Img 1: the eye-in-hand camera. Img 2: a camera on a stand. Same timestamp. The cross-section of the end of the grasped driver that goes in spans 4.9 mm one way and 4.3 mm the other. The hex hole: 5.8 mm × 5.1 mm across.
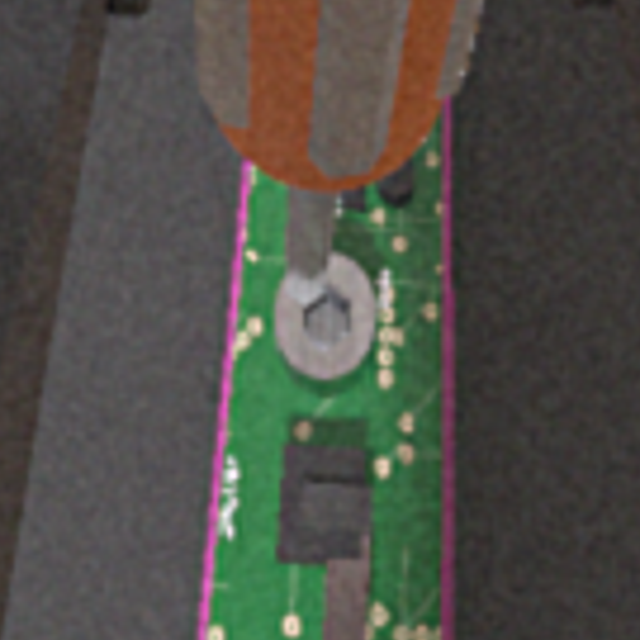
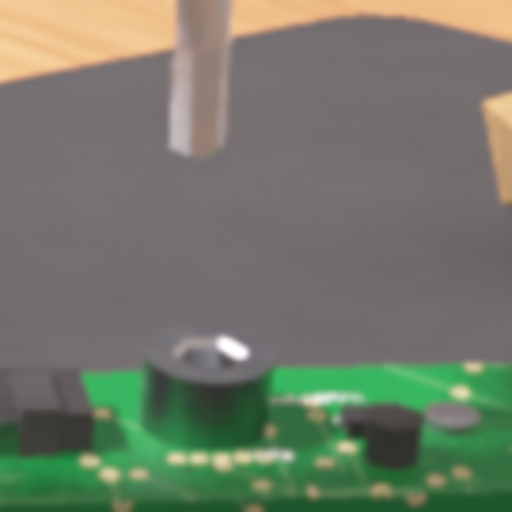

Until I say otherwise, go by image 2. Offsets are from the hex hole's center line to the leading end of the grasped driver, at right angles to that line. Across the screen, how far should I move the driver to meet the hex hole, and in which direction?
2.9 mm to the right

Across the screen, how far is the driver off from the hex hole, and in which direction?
2.9 mm to the left

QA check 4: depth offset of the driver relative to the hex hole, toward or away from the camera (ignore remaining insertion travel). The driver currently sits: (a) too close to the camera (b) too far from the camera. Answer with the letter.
b

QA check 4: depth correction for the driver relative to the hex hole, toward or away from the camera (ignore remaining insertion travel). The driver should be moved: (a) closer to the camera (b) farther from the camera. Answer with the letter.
a

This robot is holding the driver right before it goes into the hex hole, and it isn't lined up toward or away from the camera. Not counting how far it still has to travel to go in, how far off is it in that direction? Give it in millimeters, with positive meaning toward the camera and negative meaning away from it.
-1.0 mm
